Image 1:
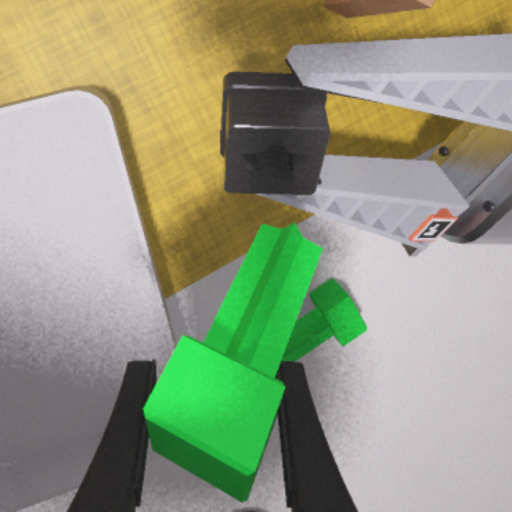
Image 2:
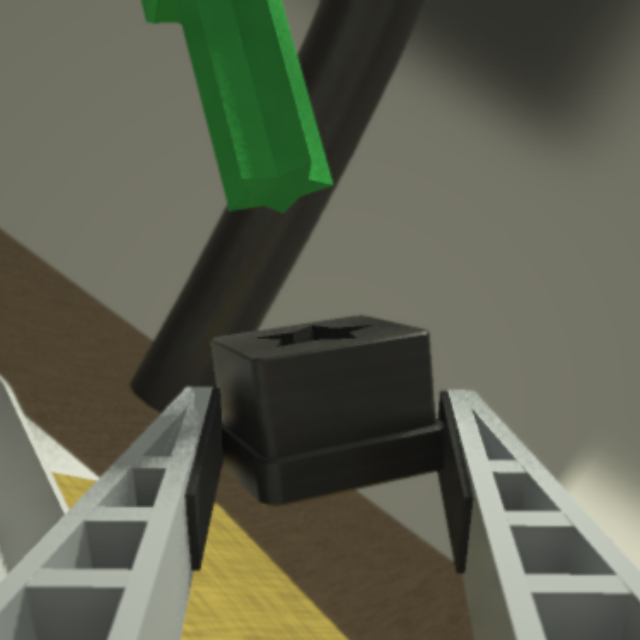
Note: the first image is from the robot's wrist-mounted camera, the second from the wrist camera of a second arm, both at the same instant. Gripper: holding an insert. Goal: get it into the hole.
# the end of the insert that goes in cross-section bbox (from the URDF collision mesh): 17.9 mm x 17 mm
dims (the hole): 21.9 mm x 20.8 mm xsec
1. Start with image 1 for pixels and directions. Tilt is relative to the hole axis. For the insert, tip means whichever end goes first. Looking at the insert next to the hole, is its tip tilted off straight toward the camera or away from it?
Its tip is tilted off away from the camera.

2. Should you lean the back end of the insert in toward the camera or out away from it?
away

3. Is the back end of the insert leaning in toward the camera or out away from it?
toward

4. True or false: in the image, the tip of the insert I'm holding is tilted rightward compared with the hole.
True

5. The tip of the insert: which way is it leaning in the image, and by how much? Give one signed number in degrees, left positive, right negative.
-25°

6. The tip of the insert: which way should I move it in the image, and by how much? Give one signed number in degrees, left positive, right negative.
25°

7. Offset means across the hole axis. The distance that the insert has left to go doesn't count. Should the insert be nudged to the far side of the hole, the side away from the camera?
No

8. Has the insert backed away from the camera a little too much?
Yes

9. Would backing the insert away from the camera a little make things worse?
Yes

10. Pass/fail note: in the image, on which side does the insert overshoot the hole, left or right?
Right

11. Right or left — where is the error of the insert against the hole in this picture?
Right

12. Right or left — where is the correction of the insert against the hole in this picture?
Left
